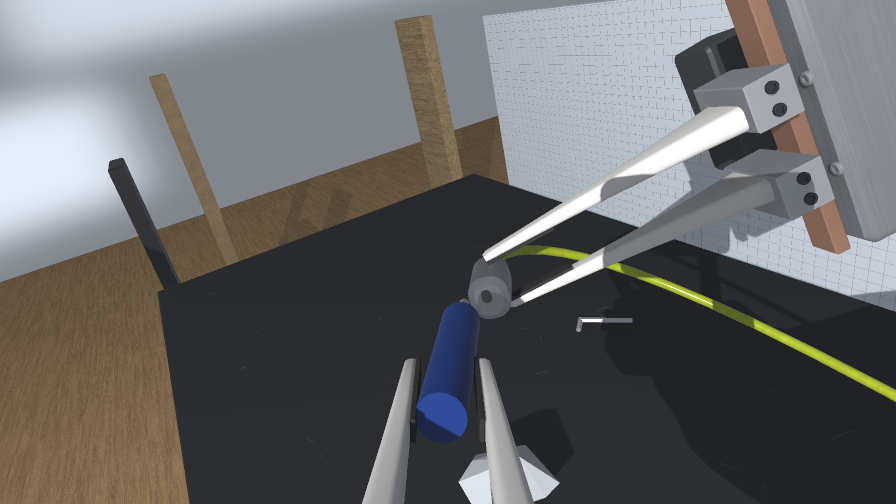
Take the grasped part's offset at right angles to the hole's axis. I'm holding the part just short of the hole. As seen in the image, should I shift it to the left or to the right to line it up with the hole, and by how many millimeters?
To the right, 6.8 mm
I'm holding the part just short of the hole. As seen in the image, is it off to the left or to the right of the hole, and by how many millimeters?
To the left, 6.8 mm
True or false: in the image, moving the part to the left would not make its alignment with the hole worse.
False
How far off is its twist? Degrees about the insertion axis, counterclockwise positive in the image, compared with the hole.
-19
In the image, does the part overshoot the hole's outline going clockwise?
Yes.
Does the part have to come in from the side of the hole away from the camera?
No
